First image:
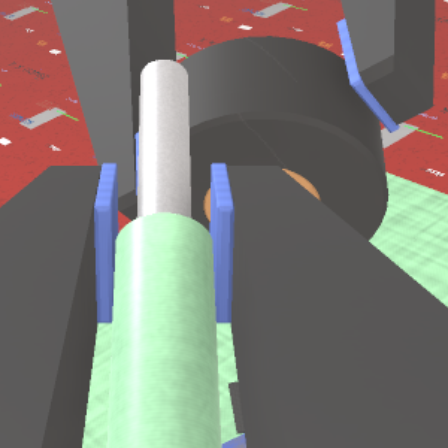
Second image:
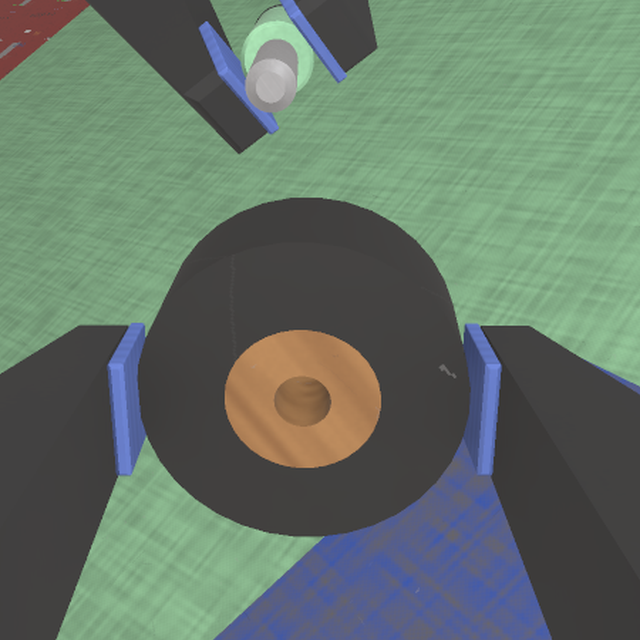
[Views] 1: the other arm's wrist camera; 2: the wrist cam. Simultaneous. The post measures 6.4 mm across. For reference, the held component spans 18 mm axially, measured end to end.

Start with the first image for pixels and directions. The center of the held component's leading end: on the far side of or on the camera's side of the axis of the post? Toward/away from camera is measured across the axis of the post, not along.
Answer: far side

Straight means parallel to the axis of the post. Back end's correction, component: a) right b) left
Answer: b

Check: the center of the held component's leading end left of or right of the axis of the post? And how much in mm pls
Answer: 13.1 mm right

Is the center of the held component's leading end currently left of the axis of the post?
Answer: no

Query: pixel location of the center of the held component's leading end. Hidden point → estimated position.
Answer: (261, 207)

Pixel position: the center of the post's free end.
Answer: (164, 71)

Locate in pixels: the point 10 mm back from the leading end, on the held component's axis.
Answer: (261, 162)

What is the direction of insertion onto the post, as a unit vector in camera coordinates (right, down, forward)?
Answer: [0.00, 0.75, -0.66]

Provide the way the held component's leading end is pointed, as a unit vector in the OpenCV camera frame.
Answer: [-0.06, 0.75, -0.66]

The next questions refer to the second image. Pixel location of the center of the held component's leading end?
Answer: (309, 337)

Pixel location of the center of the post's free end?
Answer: (270, 87)

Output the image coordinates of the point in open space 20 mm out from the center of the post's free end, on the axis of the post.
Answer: (264, 114)

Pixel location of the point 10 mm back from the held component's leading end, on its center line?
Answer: (305, 371)

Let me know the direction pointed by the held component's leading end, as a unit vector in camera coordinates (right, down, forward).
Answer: [0.04, -0.46, 0.89]

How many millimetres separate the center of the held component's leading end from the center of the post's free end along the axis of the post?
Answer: 1.4 mm

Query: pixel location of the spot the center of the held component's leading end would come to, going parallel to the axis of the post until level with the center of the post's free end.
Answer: (309, 334)

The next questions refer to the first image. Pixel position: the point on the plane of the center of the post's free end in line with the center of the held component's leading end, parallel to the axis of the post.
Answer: (262, 213)

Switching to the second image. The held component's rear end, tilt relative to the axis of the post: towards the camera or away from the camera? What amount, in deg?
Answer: 2 deg away

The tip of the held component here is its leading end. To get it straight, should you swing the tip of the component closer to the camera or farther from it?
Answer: farther

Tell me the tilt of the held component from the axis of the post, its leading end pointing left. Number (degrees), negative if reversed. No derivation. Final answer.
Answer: -3

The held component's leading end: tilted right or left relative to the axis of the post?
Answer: right
